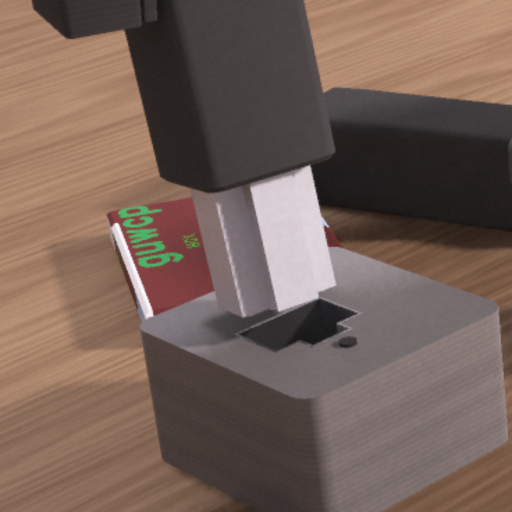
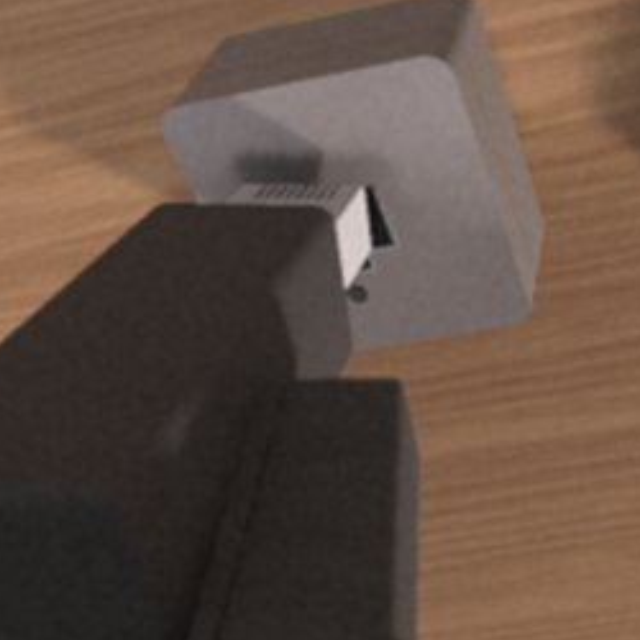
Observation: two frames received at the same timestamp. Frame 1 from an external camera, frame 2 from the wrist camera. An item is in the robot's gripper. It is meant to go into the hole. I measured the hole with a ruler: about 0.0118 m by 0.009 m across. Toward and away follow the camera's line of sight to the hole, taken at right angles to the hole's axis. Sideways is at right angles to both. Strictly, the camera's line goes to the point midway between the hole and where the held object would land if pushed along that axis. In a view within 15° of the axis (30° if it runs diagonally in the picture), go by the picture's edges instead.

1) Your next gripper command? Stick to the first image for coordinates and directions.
Swing the item's tail end 5° to the right and 8° toward the viewer, pivoting on its tip. Twist it 12° anticlockwise, as seen from its tail end. Move the item 1.9 mm to the right and 2.1 mm toward the viewer. Then push it straight in.
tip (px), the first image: (277, 298)
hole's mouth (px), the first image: (298, 324)
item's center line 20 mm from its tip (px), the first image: (238, 124)
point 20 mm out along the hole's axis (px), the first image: (277, 154)
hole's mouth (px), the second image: (329, 226)
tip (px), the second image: (309, 216)
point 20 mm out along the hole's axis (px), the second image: (274, 349)
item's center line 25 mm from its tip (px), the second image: (212, 337)
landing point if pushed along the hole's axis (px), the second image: (315, 203)
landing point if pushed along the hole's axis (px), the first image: (280, 318)
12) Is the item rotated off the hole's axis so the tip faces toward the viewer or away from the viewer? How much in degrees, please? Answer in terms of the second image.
7° away
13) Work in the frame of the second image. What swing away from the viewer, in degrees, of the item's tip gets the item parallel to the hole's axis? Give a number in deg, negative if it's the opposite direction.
-7
